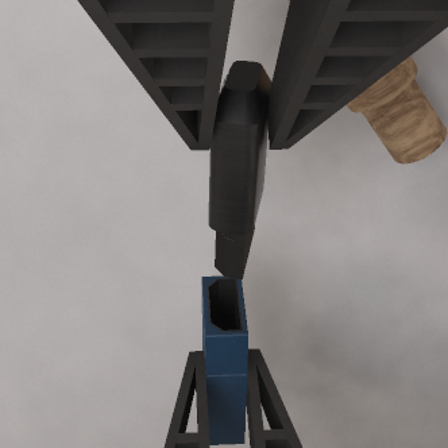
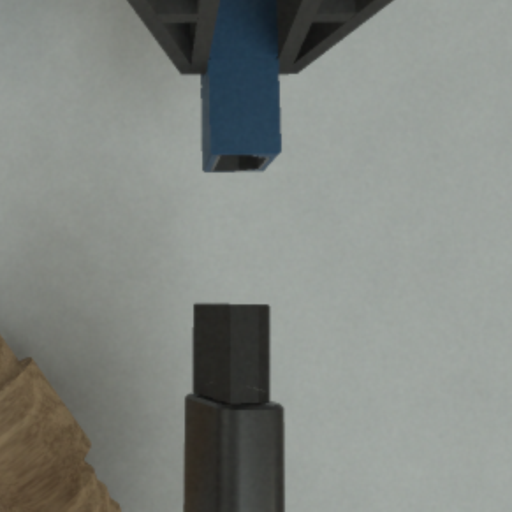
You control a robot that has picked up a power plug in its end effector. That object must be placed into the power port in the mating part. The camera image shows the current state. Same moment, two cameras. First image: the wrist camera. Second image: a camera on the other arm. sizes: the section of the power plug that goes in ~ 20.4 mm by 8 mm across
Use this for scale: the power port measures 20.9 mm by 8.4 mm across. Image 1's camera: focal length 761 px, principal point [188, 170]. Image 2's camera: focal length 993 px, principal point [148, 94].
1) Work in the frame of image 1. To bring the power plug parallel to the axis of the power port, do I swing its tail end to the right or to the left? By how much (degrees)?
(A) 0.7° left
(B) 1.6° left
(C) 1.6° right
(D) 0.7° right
B
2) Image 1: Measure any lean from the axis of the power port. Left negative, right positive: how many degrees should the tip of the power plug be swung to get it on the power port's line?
1.6°
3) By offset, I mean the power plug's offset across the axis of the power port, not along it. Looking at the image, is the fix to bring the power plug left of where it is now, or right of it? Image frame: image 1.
The fix is to bring it left.
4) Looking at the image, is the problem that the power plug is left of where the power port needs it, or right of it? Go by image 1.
It's right of it.
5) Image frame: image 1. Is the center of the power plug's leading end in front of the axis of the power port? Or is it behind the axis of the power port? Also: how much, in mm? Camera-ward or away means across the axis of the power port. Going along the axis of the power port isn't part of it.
In front, 5 mm
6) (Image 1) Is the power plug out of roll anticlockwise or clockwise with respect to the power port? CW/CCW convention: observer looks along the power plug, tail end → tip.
Clockwise
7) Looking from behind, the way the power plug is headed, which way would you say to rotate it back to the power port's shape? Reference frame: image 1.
Counterclockwise.
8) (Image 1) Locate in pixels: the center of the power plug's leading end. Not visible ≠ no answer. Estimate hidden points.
[234, 252]
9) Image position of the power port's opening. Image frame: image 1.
[224, 303]
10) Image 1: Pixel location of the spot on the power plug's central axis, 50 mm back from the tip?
[243, 90]
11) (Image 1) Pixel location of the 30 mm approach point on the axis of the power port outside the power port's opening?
[224, 225]
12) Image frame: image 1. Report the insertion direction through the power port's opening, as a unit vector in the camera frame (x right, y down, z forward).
[0.02, 0.81, 0.58]
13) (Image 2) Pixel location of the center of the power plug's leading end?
[232, 304]
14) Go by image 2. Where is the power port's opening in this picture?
[239, 163]
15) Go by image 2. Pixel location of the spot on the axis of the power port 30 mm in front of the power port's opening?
[243, 331]
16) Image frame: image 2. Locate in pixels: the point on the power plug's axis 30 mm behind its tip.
[232, 488]
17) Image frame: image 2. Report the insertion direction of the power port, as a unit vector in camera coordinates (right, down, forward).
[-0.01, -0.98, 0.20]
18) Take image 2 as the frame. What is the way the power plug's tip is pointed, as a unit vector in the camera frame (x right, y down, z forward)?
[0.02, -0.98, 0.21]
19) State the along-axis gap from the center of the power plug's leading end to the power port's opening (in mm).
25 mm
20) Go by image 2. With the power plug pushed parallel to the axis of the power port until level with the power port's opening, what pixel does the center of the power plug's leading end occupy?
[229, 159]
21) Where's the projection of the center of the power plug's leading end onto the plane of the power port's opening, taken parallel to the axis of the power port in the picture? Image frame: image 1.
[233, 317]
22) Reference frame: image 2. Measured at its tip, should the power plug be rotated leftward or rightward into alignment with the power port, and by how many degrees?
Leftward, 1.6°
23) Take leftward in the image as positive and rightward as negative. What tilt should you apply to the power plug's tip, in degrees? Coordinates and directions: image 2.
1.6°
